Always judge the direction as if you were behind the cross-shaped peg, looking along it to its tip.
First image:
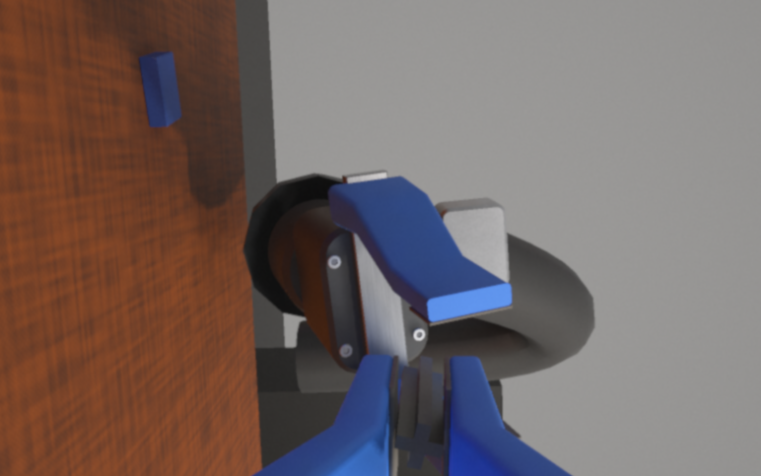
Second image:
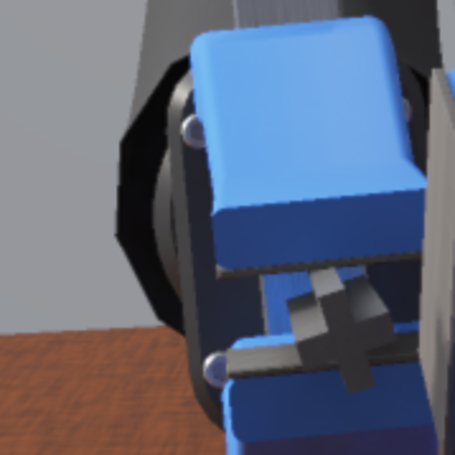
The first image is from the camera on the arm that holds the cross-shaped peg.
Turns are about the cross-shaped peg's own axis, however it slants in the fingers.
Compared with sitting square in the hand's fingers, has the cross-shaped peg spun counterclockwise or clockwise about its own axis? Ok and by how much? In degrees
Clockwise, 12°

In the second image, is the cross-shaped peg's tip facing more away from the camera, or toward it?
Toward
